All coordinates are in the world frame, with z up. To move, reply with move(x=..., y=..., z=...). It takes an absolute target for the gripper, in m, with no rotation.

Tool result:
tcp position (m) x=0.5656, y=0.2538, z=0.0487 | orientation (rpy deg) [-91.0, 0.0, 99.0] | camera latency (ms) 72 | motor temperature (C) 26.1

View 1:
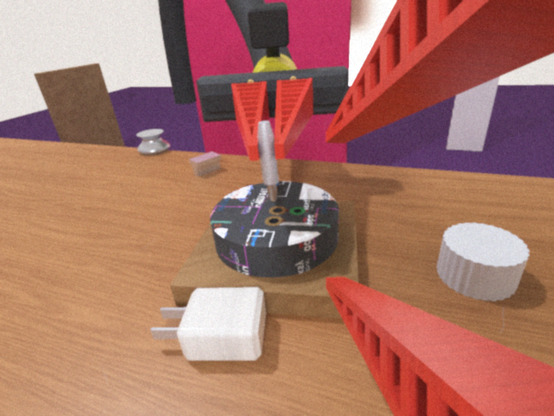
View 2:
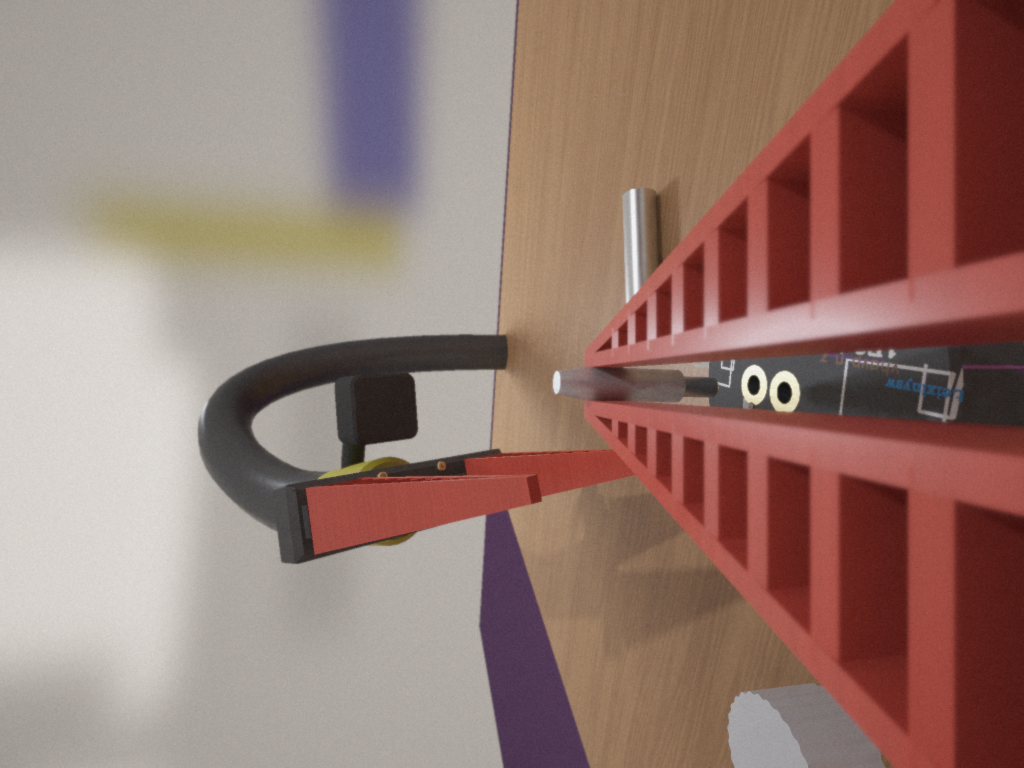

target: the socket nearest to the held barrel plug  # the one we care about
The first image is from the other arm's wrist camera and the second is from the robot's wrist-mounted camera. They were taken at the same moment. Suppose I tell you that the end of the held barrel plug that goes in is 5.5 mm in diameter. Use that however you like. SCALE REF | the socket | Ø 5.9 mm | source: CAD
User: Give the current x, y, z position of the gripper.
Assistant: x=0.5656, y=0.2538, z=0.0487
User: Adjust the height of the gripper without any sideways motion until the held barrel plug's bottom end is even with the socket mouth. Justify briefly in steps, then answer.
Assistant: Now at x=0.5656, y=0.2538, z=0.0487
Move by x=0.0000, y=0.0000, z=-0.0128
x: 0.5656 + 0.0000 = 0.5656
y: 0.2538 + 0.0000 = 0.2538
z: 0.0487 - 0.0128 = 0.0359
=> move(x=0.5656, y=0.2538, z=0.0359)
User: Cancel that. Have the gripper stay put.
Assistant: move(x=0.5656, y=0.2538, z=0.0487)
